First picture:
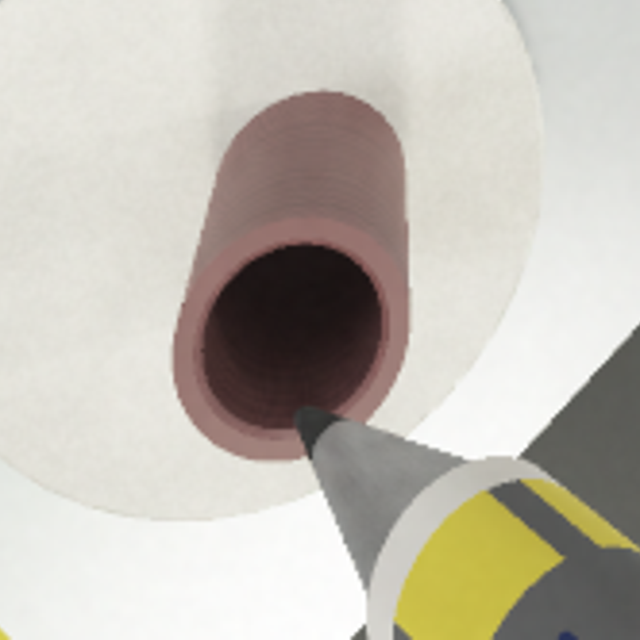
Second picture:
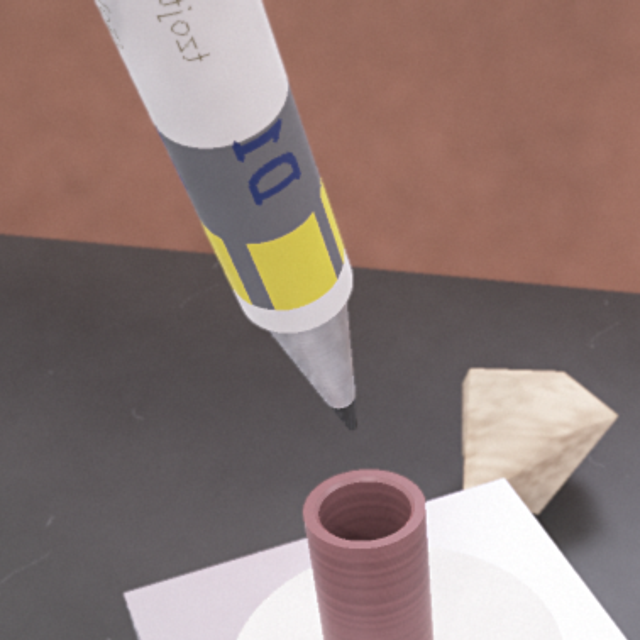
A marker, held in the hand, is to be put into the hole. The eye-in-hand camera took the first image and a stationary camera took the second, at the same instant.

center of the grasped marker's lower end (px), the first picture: [303, 415]
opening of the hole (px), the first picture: [292, 338]
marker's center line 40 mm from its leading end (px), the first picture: [492, 596]
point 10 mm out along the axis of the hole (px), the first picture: [287, 378]
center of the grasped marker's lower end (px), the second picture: [352, 426]
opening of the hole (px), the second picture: [364, 507]
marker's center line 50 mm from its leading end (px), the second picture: [268, 218]
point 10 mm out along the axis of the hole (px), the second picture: [360, 464]
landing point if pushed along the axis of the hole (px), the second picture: [362, 513]
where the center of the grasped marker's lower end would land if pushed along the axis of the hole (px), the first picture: [311, 334]
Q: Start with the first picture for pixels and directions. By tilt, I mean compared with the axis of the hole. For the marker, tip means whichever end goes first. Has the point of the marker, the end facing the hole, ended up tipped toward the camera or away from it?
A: Away from it
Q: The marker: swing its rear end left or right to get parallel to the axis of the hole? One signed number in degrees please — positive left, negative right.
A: 21
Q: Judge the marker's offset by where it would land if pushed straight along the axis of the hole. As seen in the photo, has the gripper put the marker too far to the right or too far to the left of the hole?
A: It has put it too far to the right.
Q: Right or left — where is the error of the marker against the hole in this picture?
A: Right
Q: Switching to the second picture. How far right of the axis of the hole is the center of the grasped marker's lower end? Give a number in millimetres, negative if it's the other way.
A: -0.6
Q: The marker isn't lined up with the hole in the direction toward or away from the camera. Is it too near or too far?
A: Too near
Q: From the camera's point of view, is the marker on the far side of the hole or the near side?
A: The near side
